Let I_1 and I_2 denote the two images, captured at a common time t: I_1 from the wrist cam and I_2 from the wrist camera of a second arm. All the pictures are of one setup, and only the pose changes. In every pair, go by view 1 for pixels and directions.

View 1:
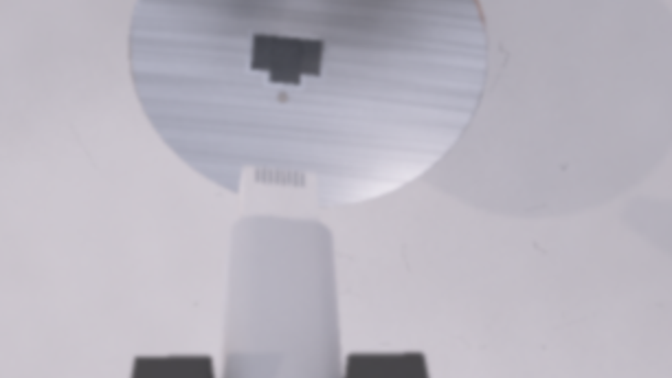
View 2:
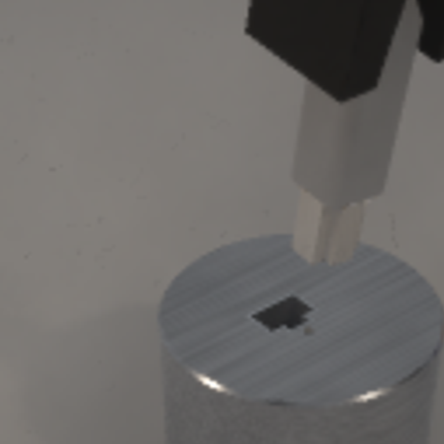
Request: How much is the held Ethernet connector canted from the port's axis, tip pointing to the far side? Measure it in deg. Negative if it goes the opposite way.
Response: -5
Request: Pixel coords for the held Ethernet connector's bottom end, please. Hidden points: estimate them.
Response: [276, 183]
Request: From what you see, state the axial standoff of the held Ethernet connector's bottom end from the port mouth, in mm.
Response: 22.1

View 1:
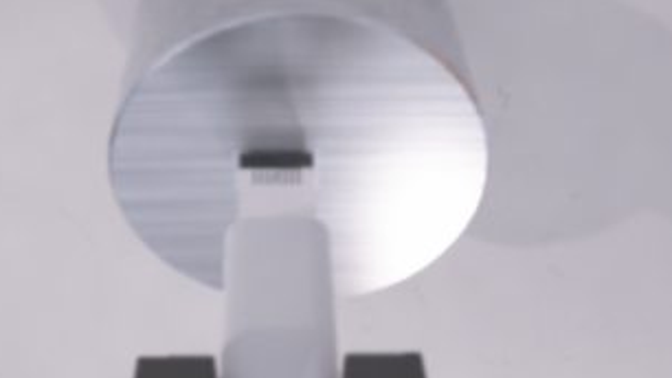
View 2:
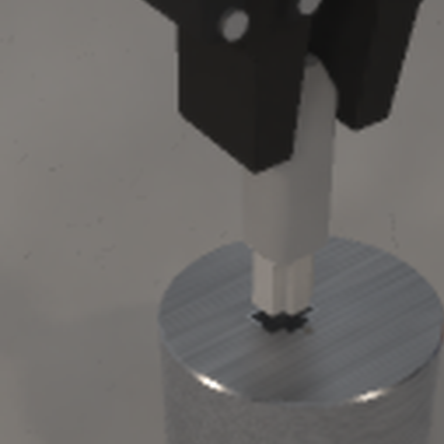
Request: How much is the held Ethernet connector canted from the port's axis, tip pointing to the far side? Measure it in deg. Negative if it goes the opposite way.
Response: 0
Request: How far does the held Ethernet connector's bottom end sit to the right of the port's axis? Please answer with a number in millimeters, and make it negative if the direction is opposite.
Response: 0.0
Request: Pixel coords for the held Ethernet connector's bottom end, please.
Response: [276, 183]
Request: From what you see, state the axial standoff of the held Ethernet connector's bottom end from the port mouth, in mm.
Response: 3.3
